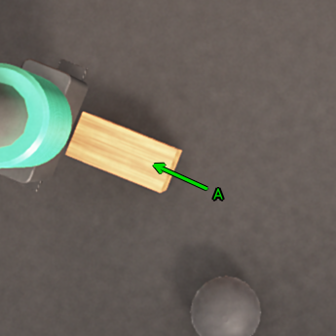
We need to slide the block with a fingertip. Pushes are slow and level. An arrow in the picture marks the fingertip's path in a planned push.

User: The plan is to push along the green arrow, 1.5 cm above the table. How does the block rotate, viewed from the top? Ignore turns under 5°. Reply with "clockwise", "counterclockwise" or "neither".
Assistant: neither
